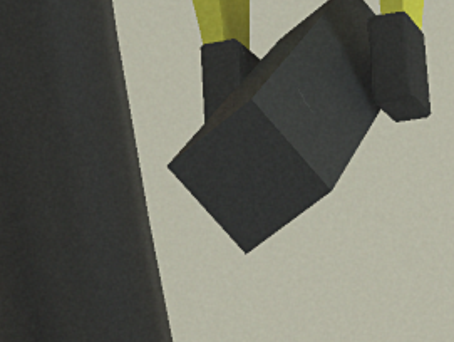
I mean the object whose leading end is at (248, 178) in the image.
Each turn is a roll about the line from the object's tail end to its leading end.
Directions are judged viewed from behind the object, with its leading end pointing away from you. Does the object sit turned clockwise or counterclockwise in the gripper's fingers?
Clockwise

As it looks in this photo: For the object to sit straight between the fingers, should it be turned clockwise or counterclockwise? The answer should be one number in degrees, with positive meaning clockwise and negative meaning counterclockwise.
28

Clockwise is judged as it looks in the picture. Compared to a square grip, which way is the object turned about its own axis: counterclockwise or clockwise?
Counterclockwise

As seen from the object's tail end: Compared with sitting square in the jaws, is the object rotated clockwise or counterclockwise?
Clockwise
